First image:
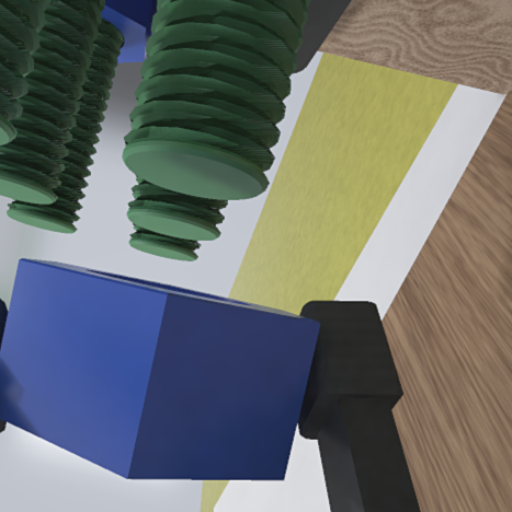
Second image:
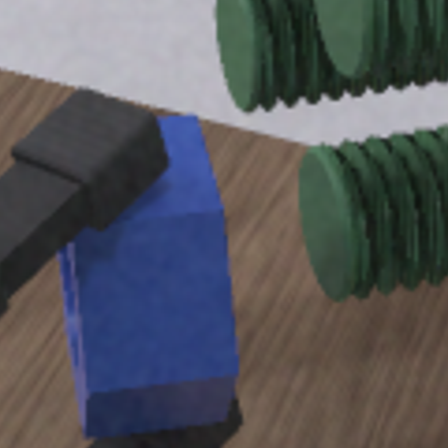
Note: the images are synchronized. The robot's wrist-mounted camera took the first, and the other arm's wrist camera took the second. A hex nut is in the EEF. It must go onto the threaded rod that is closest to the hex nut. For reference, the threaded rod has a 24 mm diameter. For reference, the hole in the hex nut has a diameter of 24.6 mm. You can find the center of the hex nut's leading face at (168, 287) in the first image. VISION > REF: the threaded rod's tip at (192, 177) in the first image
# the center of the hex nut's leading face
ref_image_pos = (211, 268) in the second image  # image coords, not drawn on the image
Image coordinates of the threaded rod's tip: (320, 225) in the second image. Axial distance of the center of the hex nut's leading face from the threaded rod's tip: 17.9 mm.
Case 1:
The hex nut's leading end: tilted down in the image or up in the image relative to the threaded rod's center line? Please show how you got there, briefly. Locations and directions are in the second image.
Leading end at (211, 268)
20 mm back along its center line: (71, 285)
If it were straight, that would be at (73, 292)
The difference has a component of 7.5 px up in the image
At about 7.17 px/mm, that's 7.5 / 7.17 = 1.0 mm
Its tail end leans asin(1.0 / 20) = 3° that way, so its leading end points down in the image
Answer: Down

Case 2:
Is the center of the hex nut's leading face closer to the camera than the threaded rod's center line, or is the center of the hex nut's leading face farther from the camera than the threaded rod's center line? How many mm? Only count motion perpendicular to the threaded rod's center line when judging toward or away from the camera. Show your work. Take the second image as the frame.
The second image: leading end at (211, 268), threaded rod at (320, 225)
The first image: leading end at (168, 287), threaded rod at (192, 177)
Let g be the gap along the axis, d the offset away from the second image's camera, and s the offset downward in the second image
s ≈ 3.5 mm
In the second image it looks 16.3 mm out along the axis: 0.96 g + 0.27 d = 16.3
In the first image it looks 0.2 mm across the axis (right is positive): 0.65 d + 0.76 s = 0.2
Solving: g = 18.0 mm, d = -3.8 mm
Answer: 3.8 mm closer

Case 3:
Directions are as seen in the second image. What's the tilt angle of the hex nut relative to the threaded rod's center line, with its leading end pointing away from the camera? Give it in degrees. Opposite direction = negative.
-5

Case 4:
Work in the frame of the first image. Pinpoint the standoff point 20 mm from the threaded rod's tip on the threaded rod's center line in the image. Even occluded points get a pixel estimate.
(163, 302)

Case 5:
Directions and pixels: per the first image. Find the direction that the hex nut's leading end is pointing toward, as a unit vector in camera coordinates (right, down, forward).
[0.21, -0.98, -0.05]

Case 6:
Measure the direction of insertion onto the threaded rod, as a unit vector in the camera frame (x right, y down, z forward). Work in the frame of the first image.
[0.23, -0.97, 0.05]

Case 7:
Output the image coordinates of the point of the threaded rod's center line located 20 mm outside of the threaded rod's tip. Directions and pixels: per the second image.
(188, 247)

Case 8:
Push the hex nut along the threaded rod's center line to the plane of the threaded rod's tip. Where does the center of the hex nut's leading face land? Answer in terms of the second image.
(331, 247)

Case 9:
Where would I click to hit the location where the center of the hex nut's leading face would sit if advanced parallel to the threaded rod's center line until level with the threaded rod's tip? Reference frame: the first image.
(196, 168)

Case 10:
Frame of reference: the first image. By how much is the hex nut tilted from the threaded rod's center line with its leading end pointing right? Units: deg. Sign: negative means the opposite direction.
-1

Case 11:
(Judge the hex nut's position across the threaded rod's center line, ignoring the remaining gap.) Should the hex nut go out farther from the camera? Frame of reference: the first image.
Yes
